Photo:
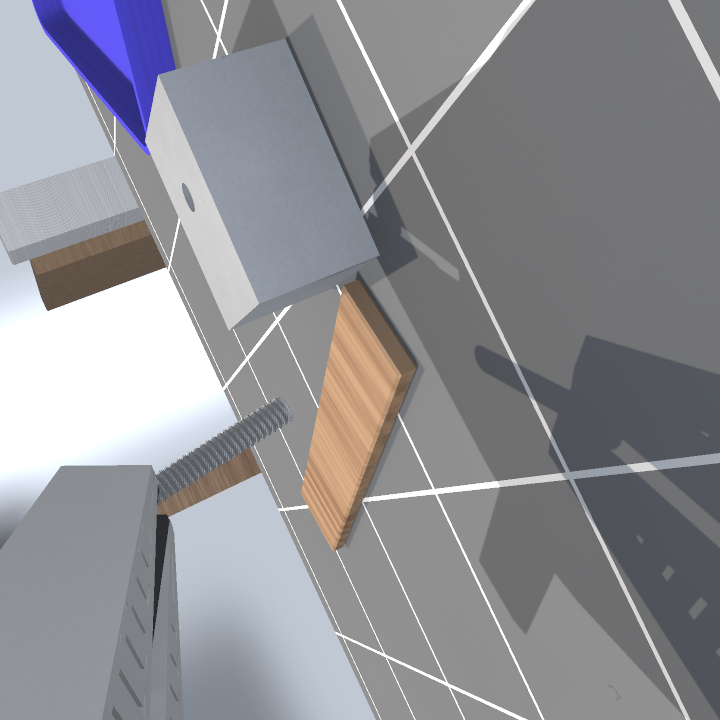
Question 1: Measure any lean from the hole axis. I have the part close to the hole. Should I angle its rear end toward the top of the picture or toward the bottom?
Top
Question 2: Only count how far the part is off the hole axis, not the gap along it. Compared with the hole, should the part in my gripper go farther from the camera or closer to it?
It should go farther from the camera.
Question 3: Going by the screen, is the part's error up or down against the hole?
The error is down on the screen.
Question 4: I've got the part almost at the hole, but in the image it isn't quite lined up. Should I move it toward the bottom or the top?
top
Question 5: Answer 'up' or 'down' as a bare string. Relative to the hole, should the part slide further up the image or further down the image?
up
